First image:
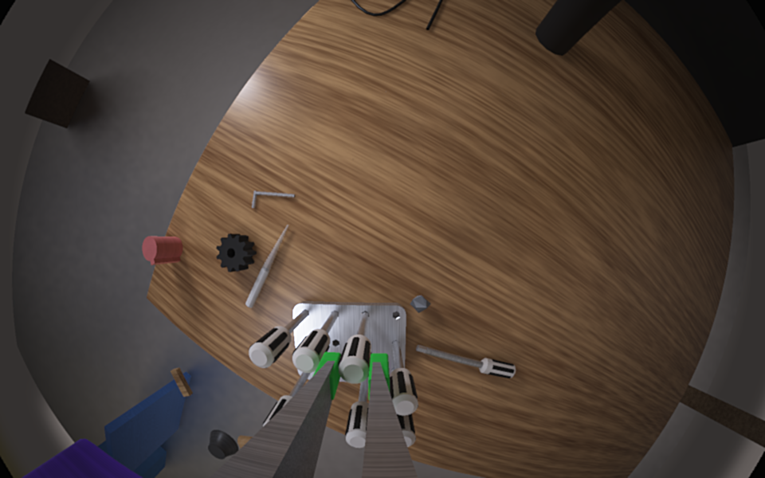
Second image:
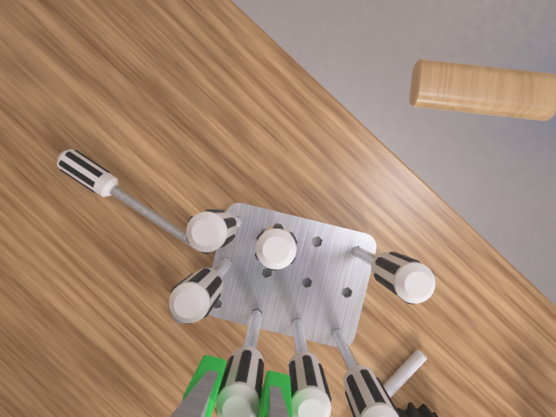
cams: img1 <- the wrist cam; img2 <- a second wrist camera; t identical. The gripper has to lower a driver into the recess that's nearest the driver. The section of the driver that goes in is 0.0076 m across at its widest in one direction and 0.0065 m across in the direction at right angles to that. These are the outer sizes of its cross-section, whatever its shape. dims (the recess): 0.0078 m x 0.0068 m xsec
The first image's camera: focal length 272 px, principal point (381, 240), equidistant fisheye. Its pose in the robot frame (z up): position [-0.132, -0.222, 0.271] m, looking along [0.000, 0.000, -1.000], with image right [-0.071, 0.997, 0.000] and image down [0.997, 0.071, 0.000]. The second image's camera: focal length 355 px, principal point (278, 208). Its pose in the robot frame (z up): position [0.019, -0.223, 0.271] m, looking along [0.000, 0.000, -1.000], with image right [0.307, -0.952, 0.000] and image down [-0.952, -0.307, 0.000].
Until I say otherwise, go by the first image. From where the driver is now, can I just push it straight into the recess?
Yes. It's lined up and straight, so push it straight in.
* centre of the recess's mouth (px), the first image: (365, 315)
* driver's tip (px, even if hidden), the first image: (365, 315)
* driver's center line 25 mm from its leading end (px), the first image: (363, 322)
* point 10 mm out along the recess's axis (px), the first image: (364, 317)
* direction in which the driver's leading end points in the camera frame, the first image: [0.00, 0.00, 1.00]
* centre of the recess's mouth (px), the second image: (256, 313)
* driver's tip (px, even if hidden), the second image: (256, 314)
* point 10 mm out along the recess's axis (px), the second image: (255, 318)
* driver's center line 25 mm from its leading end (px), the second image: (254, 326)
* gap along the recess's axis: 2 mm
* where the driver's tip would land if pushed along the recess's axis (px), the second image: (256, 313)
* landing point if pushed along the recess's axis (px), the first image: (365, 315)
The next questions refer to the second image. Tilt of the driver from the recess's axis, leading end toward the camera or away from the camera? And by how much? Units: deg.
0.2 degrees toward
